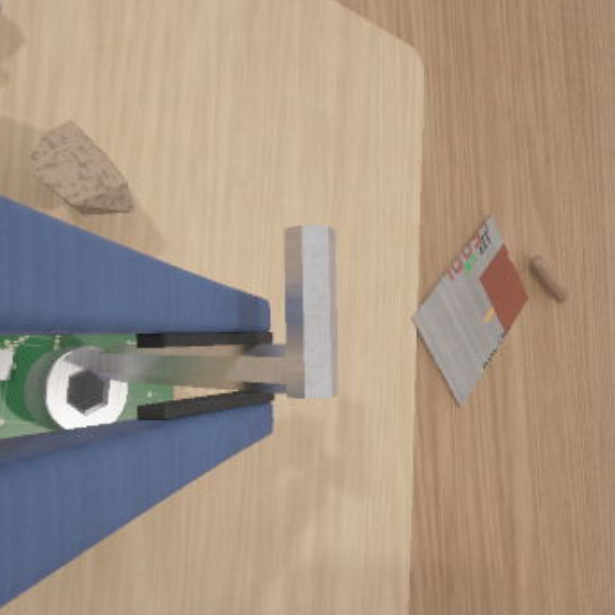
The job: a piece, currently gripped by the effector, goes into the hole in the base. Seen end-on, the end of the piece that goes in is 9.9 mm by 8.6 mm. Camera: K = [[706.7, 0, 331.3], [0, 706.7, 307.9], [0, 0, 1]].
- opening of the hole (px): (88, 390)
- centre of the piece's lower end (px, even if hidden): (114, 362)
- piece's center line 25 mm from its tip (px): (166, 364)
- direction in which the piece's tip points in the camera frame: [-0.71, 0.04, 0.71]
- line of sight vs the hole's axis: 26 degrees

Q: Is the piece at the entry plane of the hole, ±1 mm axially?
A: yes
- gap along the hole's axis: 0.2 mm
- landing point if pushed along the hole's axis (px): (113, 362)
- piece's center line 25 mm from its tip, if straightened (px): (165, 362)

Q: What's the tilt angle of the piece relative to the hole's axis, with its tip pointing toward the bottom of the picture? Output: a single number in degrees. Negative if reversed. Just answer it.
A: -1

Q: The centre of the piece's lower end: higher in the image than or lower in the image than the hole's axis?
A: higher

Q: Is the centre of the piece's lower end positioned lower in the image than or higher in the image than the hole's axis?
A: higher

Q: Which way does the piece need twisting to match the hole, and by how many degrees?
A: Clockwise, 8°

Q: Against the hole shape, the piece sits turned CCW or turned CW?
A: CCW

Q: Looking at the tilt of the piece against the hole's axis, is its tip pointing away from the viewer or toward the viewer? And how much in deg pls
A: 0 degrees

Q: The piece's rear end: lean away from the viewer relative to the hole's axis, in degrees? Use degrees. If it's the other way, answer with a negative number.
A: 0

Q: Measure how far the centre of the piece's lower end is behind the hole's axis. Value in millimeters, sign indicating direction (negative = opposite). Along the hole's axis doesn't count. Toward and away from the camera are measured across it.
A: 6.5
